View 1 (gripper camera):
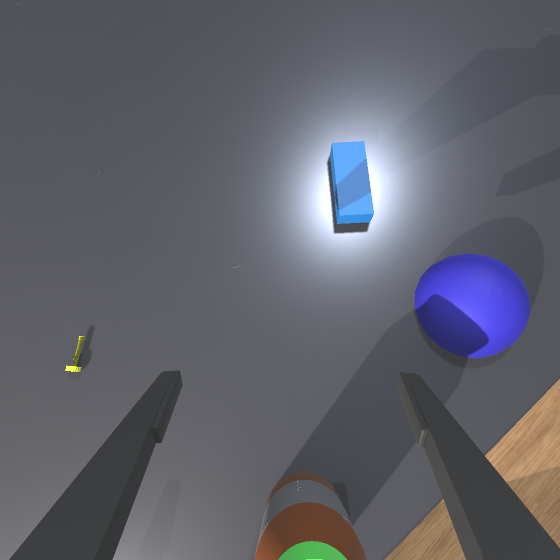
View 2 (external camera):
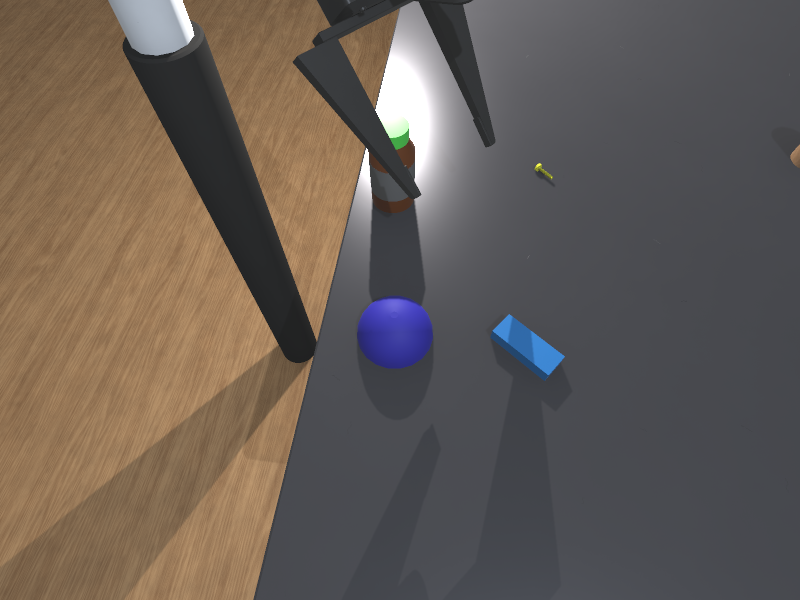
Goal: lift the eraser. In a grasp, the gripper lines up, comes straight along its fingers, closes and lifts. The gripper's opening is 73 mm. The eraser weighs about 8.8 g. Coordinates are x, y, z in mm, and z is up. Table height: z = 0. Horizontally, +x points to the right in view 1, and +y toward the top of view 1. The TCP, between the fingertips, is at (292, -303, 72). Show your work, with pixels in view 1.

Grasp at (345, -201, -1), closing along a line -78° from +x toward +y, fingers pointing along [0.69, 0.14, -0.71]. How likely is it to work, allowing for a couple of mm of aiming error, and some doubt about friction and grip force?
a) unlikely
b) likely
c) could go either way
Open fingertips: (356, 160) and (389, 264)
Their height above the table: -1 mm
Way in: a finger hits the eraser at (334, 152).
Answer: a
